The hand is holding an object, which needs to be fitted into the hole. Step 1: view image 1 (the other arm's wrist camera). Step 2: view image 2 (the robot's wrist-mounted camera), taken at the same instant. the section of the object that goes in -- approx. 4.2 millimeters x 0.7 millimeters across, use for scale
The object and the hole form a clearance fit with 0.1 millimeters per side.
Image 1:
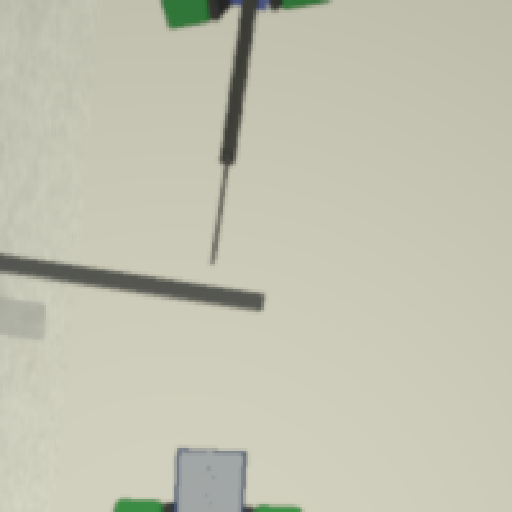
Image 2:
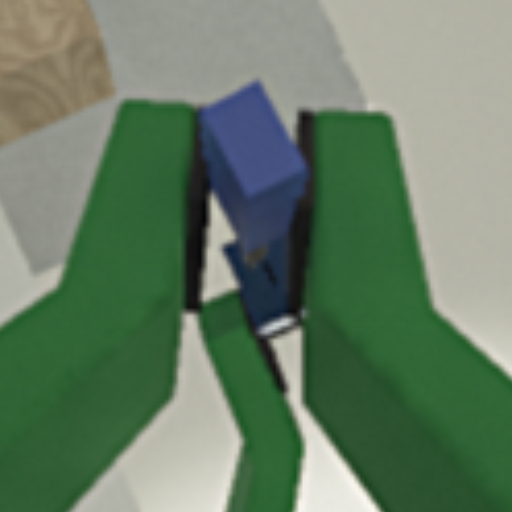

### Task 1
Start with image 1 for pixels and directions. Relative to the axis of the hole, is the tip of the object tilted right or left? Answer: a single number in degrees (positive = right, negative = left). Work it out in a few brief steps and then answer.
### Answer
Tip at (212, 261)
30 mm back along its center line: (244, 39)
If it were straight, that would be at (223, 37)
The difference has a component of 20.6 px right
At about 7.0 px/mm, that's 20.6 / 7.0 = 2.9 mm
Its rear end leans asin(2.9 / 30) = 6° that way, so its tip points left
Final answer: -6
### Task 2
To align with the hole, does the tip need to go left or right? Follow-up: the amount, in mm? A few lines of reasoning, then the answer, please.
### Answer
Tip at (212, 261), hole at (211, 451)
Gap along the axis ≈ 27.8 mm
Pushed straight in, it lands at (203, 450)
Its miss has a component of 8.1 px left
Scale that way ≈ 6.39 px/mm
Offset = 8.1 / 6.39 = 1.3 mm
Final answer: right, 1.3 mm
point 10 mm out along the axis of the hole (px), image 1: (215, 384)
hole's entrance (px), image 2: (270, 274)
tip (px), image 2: (246, 256)
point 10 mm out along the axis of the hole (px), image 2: (266, 267)
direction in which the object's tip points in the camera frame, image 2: [0.03, 0.13, 0.99]
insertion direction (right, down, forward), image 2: [0.12, 0.09, 0.99]
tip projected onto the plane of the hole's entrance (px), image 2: (261, 275)
